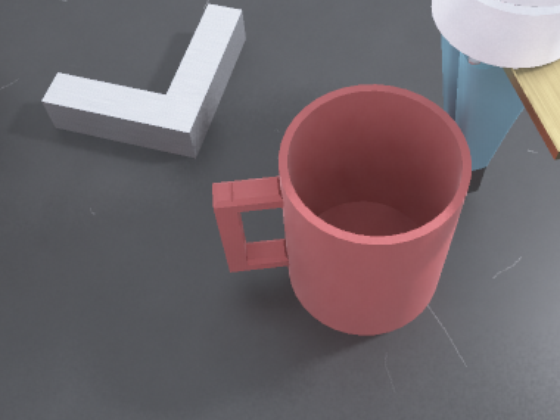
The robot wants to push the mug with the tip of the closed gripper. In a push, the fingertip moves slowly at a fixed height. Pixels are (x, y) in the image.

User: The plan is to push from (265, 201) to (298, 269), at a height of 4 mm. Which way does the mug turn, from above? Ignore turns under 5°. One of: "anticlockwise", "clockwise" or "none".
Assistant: anticlockwise
